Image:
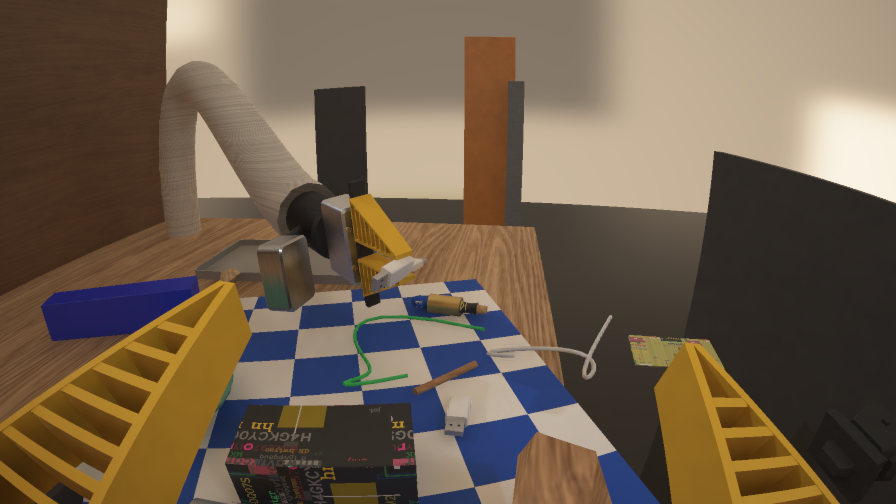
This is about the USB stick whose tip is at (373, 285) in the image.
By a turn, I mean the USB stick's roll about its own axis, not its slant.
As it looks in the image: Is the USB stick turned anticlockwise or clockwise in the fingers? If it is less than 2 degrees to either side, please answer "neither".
clockwise
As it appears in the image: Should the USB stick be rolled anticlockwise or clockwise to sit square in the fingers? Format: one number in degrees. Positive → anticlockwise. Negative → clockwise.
21.2
